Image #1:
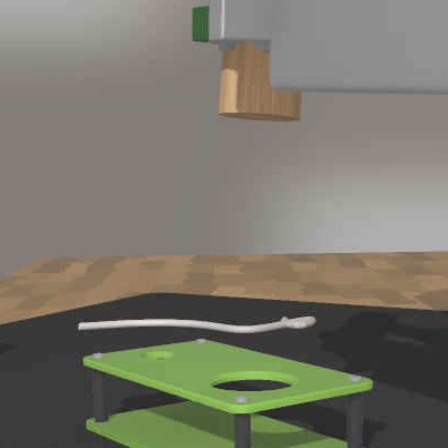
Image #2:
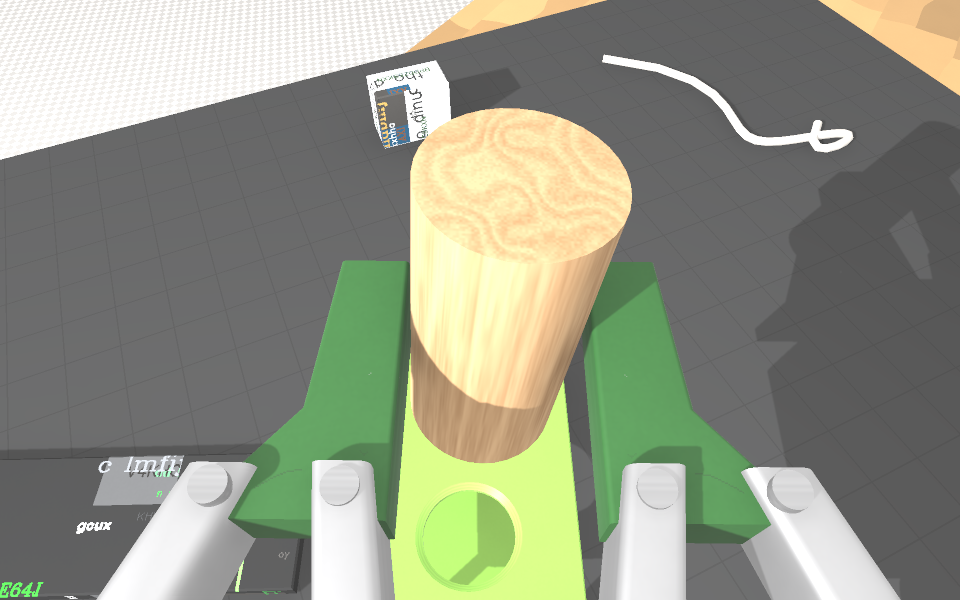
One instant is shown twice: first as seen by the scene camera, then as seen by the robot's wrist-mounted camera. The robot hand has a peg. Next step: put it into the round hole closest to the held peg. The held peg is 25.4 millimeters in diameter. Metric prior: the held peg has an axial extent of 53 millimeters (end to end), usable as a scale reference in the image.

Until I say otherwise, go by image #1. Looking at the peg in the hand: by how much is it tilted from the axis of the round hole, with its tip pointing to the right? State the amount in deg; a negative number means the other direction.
-5
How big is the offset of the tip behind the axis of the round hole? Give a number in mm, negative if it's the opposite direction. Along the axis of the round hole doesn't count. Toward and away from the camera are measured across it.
+2.6
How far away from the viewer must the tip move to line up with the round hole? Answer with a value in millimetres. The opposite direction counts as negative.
-2.6
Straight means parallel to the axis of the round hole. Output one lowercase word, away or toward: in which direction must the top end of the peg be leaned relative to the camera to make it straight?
toward
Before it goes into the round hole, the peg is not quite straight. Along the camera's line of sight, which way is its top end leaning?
Away from the camera
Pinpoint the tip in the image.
[259, 117]
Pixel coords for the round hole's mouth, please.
[252, 380]
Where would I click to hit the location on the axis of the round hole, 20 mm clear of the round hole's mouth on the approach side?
[251, 319]
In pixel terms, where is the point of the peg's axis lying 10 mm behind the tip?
[261, 83]
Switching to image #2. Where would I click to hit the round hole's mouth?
[468, 534]
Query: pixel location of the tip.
[480, 396]
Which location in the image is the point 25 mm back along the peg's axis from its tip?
[495, 318]
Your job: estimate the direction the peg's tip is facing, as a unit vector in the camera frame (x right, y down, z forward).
[-0.09, 0.59, 0.80]
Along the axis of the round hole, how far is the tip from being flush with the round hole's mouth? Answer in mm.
83.3 mm
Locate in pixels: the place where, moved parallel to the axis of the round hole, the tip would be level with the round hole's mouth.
[483, 533]
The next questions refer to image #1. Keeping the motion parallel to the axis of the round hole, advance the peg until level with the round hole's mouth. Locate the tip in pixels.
[262, 378]
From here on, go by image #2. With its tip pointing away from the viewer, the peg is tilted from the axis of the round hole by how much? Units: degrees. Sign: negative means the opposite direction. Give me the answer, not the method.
0
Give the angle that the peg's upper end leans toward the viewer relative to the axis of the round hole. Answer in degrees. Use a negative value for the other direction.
0
